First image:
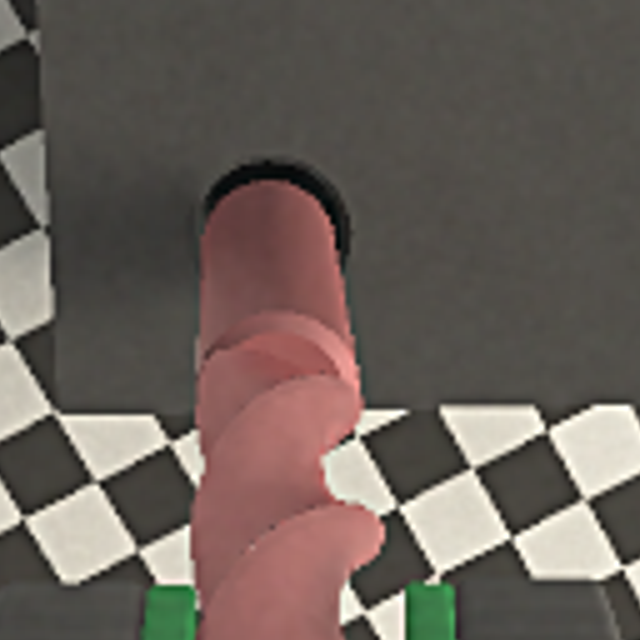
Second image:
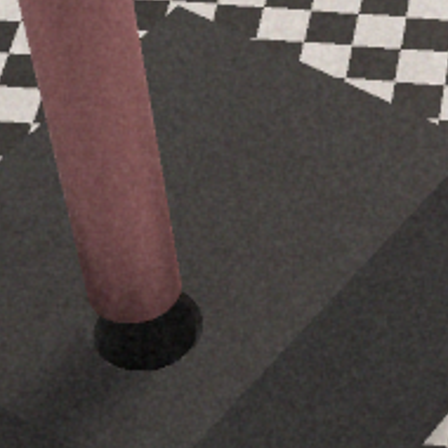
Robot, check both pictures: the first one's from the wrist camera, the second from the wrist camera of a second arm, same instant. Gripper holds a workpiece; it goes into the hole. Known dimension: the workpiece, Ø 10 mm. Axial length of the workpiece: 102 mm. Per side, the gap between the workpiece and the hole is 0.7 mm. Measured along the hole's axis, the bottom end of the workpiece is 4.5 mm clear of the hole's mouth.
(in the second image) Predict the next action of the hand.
Swing the workpiece's back end 3.5 degrees to the near side, pivoting on its leading end. Then guide it straight in.
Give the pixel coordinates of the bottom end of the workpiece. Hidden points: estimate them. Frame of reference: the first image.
(268, 242)
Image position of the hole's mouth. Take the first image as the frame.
(269, 234)
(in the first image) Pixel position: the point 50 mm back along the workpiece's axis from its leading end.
(279, 412)
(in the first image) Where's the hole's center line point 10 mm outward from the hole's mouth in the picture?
(266, 268)
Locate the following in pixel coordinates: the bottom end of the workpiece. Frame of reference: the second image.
(135, 296)
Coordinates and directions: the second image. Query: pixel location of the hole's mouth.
(144, 327)
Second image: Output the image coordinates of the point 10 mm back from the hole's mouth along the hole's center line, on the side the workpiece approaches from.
(132, 263)
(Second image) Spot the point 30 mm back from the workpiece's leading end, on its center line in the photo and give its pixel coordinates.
(88, 62)
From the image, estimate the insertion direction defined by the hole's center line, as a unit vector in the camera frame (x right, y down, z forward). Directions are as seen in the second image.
[0.03, 0.56, 0.83]
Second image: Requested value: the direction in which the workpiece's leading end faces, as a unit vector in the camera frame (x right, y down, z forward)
[0.05, 0.60, 0.80]
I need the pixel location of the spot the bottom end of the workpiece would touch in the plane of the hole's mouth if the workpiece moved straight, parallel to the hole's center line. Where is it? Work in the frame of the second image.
(141, 324)
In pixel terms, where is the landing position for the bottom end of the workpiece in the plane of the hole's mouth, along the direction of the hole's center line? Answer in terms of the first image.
(269, 228)
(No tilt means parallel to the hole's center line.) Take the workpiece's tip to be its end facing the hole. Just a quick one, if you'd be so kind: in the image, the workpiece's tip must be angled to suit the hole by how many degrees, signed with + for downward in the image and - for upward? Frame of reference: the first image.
-3.0°
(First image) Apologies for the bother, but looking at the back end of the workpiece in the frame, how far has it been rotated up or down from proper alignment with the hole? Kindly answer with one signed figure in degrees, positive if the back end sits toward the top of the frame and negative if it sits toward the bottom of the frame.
+3.0°
